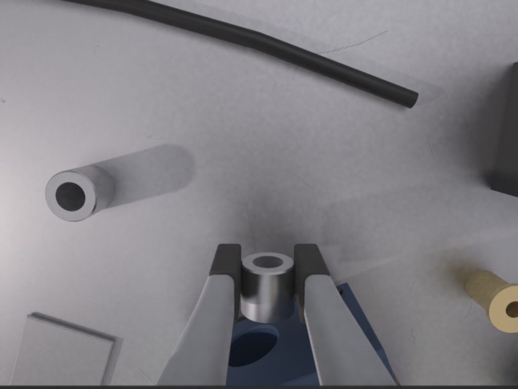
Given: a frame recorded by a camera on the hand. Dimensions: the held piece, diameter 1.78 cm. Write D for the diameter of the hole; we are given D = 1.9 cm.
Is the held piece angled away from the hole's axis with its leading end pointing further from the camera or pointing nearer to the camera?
further
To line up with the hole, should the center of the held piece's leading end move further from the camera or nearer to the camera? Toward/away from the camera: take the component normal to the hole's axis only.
nearer
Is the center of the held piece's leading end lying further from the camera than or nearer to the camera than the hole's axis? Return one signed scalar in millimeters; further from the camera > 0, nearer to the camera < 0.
+1.7
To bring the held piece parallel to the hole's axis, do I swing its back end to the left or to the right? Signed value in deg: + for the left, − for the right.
+21
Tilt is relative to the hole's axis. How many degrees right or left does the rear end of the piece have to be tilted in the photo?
21° left.
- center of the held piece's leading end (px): [267, 308]
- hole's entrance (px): [250, 344]
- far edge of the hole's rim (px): [245, 330]
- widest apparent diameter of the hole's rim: 59 px
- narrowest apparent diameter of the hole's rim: 30 px
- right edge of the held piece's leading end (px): [292, 305]
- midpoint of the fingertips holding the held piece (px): [267, 266]
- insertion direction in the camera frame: [0.37, 0.91, 0.17]
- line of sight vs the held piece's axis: 61°
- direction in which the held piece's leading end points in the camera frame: [0.00, 0.98, 0.21]
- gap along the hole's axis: 7.8 mm
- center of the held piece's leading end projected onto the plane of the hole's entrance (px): [276, 328]
